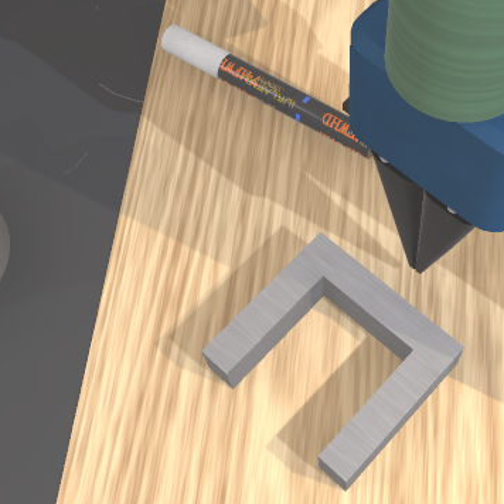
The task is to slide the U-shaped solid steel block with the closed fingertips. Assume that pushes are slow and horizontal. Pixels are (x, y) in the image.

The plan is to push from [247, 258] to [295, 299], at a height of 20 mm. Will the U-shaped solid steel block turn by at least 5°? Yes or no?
No
